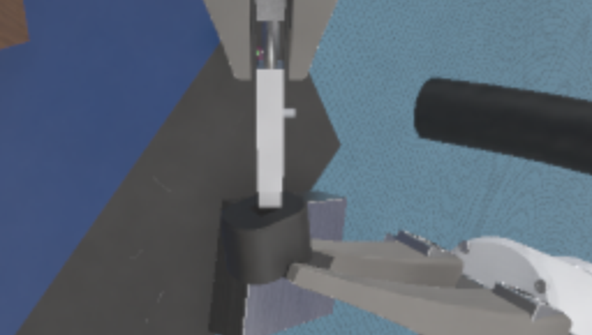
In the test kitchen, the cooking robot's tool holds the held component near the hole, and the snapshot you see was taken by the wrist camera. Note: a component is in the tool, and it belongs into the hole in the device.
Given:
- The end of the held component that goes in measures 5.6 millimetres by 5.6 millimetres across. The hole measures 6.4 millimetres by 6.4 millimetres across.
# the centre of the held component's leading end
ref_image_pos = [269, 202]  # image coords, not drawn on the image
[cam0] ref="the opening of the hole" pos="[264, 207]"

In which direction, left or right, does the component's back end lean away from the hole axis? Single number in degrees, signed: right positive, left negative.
6
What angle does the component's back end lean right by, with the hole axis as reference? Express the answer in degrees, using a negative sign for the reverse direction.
6
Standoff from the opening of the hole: 3.0 mm
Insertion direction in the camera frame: [0.09, 0.91, 0.41]
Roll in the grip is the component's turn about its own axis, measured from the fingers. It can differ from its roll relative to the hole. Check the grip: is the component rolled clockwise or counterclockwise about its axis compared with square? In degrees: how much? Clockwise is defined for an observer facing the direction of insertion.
Can't tell exactly from this view: probably between 28° clockwise and 22° counterclockwise. A closer look or another angle would help.
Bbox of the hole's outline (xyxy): [247, 199, 281, 216]
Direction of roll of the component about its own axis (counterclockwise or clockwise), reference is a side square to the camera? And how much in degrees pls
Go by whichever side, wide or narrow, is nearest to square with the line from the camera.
Unclear from this view: probably between 25° clockwise and 25° counterclockwise. I'd look again from closer, or from another side.
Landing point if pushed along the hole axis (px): [271, 212]
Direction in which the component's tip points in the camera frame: [-0.01, 0.94, 0.35]
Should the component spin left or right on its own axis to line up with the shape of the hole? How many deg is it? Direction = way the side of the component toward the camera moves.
Unclear from this view: somewhere between 8° left and 42° right. A closer look or another angle would help.
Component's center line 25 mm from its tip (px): [270, 109]
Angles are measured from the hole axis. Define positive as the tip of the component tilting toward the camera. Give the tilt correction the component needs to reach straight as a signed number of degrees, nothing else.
-4
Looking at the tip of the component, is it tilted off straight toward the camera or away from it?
Toward
